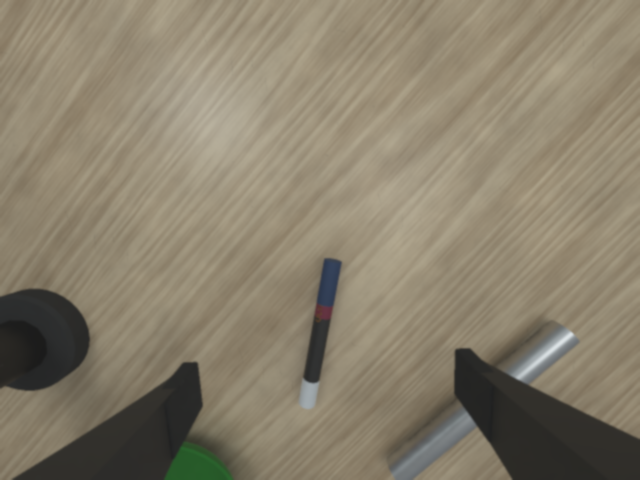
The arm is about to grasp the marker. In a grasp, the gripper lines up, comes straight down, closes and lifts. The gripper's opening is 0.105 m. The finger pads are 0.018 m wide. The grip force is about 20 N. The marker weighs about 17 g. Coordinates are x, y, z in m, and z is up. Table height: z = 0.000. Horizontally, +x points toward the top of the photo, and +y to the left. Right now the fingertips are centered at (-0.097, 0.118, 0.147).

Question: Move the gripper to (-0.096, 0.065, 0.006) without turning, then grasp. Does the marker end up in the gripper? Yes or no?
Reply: No

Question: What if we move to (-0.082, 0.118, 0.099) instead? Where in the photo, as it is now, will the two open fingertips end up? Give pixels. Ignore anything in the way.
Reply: (232, 306) and (415, 297)

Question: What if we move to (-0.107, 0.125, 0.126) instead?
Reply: (205, 374) and (418, 363)

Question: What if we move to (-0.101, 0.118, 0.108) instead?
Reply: (229, 345) and (420, 335)

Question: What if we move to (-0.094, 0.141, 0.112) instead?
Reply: (182, 337) and (379, 327)

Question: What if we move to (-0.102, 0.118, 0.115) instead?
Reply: (225, 354) and (424, 344)

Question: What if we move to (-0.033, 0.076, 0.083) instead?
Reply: (306, 218) and (479, 210)
